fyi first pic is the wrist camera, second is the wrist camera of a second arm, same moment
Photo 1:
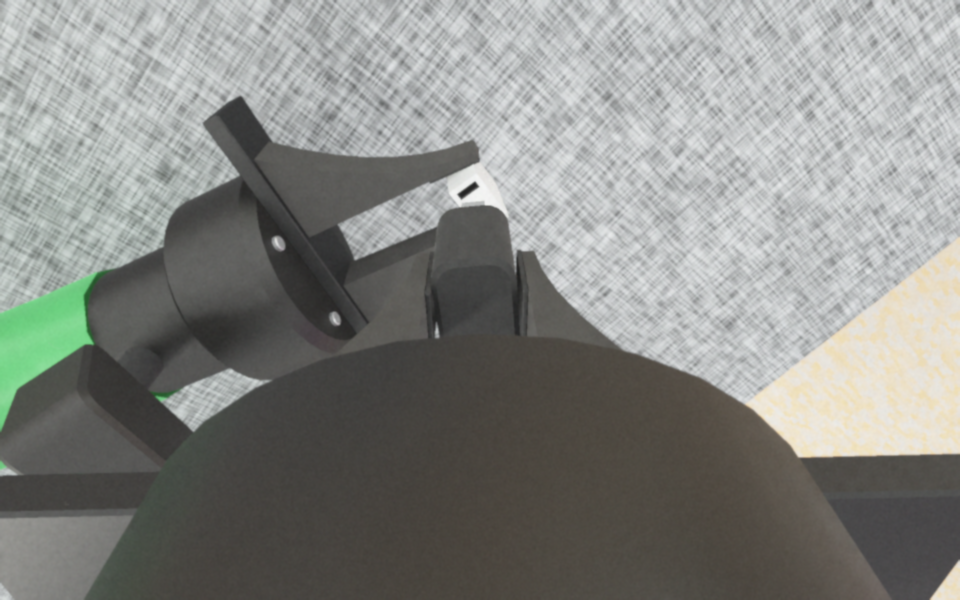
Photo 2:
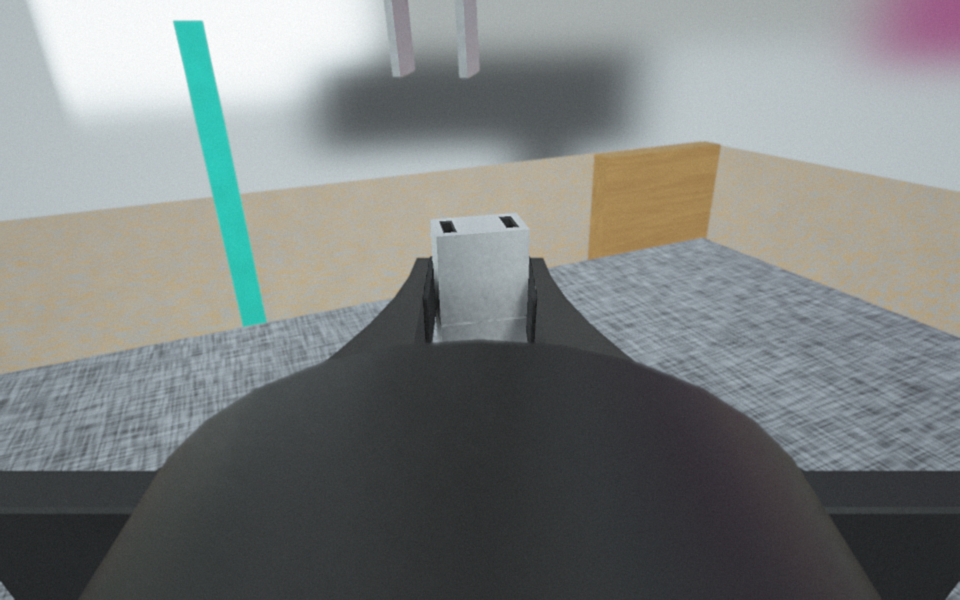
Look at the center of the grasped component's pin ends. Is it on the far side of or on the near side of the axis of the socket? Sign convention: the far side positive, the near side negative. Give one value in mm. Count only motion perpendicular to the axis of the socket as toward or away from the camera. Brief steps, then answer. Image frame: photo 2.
Photo 2: tip at (436,75), socket at (478,224)
Photo 1: tip at (475,225), socket at (479,205)
Let g be the gap along the axis, d the offset away from photo 2's camera, and s the offset to the right in photo 2
s ≈ -7.1 mm
In photo 2 it looks 26.5 mm out along the axis: 0.95 g + 0.32 d + 0.01 s = 26.5
In photo 1 it looks -2.6 mm across the axis (right is positive): 0.98 d + 0.2 s = -2.6
Solving: g = 28.4 mm, d = -1.2 mm
Final answer: -1.2
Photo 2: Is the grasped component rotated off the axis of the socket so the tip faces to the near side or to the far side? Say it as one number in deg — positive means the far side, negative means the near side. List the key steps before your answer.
If it were straight, the grasped component would be seen about 85° from end-on
It's seen about 80° from end-on
Its back end leans 85 - 80 = 5° to the near side, so its tip points to the far side
Final answer: 5
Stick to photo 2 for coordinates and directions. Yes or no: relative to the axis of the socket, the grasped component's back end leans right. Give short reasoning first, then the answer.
Tip at (436,75)
10 mm back along its center line: (431,13)
If it were straight, that would be at (433,12)
The difference has a component of 2.0 px left
At about 5.88 px/mm, that's 2.0 / 5.88 = 0.3 mm
Its back end leans asin(0.3 / 10) = 2° that way, so its tip points right
Final answer: no
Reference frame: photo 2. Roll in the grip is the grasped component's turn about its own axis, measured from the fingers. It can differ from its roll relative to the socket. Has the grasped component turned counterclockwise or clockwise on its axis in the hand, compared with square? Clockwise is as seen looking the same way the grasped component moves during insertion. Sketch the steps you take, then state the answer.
Across its tip, its midline runs from (400,75) to (473,76)
Square in the fingers, that would run from (402,74) to (472,76)
So it's rolled about 4° counterclockwise
Final answer: counterclockwise
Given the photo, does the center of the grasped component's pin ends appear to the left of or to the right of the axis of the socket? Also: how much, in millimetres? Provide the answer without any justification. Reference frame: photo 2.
7.1 mm left
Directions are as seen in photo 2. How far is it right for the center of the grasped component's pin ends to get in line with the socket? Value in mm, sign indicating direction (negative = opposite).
7.1
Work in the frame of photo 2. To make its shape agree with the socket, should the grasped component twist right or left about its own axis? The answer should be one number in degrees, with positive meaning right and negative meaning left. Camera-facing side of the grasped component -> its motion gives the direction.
30
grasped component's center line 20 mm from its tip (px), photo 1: (476,259)
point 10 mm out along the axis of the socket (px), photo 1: (483,217)
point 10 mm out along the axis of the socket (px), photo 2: (477,175)
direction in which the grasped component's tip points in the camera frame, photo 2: [0.05, 0.85, 0.53]
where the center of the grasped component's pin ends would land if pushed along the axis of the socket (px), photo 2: (443,227)
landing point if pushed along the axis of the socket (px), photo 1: (466,188)
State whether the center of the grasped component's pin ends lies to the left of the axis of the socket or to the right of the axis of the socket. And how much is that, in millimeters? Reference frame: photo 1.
2.7 mm left
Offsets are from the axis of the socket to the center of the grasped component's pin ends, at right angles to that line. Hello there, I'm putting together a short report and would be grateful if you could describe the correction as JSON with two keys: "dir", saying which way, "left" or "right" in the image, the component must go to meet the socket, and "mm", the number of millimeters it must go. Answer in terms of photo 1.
{"dir": "right", "mm": 2.7}
